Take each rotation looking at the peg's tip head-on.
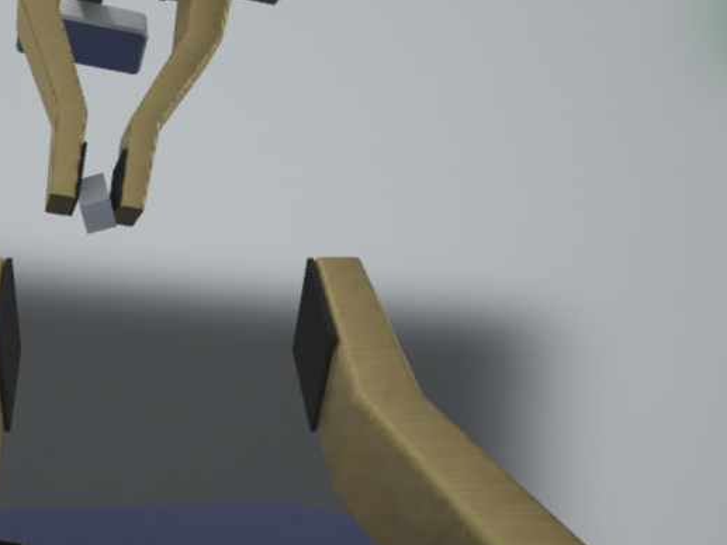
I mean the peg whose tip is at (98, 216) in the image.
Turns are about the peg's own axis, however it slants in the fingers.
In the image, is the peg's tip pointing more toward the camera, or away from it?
toward

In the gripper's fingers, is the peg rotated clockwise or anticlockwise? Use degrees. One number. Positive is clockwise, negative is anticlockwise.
-25
